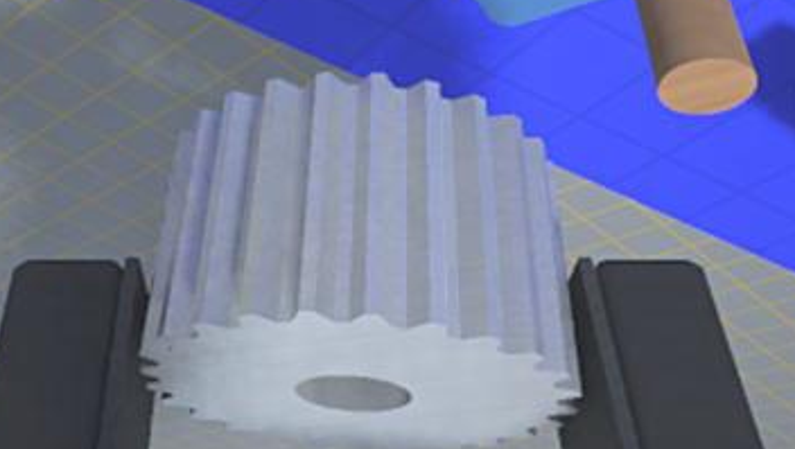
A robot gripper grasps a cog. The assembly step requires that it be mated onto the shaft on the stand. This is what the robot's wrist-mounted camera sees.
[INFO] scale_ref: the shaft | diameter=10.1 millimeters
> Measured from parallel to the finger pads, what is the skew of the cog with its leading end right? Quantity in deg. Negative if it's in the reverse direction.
5

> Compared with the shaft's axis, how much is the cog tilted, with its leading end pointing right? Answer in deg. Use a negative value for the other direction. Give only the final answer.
1

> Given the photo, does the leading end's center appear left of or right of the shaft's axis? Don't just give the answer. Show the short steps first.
Leading end at (360,177), shaft at (706,87)
Gap along the axis ≈ 7.6 mm
Pushed straight on, it lands at (362,120)
Its miss has a component of 345.0 px left
Scale that way ≈ 9.05 px/mm
Offset = 345.0 / 9.05 = 38.1 mm
=> Left

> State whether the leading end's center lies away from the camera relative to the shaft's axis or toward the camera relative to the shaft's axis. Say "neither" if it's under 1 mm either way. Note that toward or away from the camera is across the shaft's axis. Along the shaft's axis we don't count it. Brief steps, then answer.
Leading end at (360,177), shaft at (706,87)
Gap along the axis ≈ 7.6 mm
Pushed straight on, it lands at (362,120)
Its miss has a component of 9.3 px away from the camera
Scale that way ≈ 5.21 px/mm
Offset = 9.3 / 5.21 = 1.8 mm
=> Away

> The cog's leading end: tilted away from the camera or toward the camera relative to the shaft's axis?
Toward

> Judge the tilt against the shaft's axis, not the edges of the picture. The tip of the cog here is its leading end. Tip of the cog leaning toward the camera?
Yes
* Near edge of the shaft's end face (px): (709,58)
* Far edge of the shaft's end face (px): (704,114)
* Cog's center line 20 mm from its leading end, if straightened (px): (354,360)
